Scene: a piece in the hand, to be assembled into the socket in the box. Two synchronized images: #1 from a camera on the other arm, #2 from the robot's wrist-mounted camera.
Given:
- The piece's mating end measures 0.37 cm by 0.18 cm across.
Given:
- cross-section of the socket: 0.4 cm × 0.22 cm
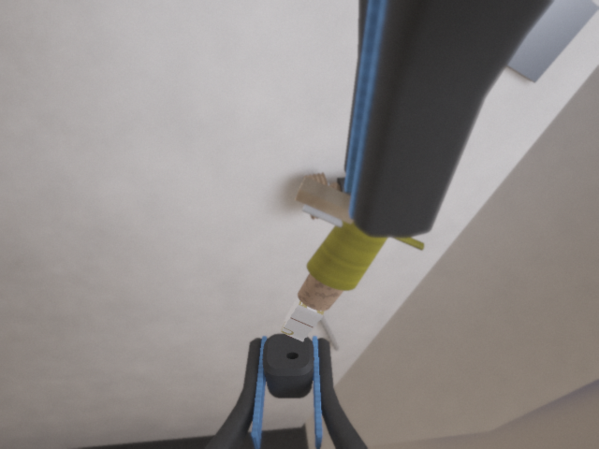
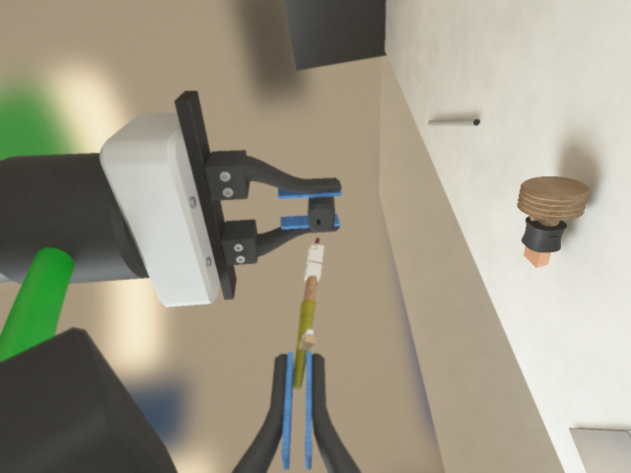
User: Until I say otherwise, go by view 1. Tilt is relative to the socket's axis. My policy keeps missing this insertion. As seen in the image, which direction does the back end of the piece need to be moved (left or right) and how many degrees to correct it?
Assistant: Left, 15.6 degrees
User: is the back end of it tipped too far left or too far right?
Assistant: right
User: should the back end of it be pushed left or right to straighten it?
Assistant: left
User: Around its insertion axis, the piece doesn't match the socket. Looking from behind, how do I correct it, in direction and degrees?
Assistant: Counter-clockwise by 16.4°
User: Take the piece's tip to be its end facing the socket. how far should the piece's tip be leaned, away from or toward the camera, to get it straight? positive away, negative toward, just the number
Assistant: -7.2°
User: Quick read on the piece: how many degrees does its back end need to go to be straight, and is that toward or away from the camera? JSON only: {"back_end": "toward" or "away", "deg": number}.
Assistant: {"back_end": "away", "deg": 7.2}
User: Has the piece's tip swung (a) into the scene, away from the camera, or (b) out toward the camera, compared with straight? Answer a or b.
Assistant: a
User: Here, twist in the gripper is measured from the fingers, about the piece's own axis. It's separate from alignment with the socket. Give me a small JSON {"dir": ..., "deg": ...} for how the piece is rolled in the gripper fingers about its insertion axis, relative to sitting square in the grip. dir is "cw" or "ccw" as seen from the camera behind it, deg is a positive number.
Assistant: {"dir": "cw", "deg": 14.4}
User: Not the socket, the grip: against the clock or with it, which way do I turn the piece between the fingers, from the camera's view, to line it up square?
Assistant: against
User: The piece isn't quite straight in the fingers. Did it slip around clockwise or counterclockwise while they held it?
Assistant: It slipped around clockwise, 14.4 degrees.
